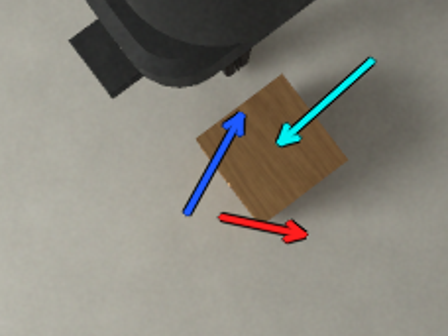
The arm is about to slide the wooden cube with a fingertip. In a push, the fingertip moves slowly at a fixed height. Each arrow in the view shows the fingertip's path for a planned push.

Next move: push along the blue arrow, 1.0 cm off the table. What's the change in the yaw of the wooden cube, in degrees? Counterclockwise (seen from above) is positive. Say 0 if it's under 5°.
-47
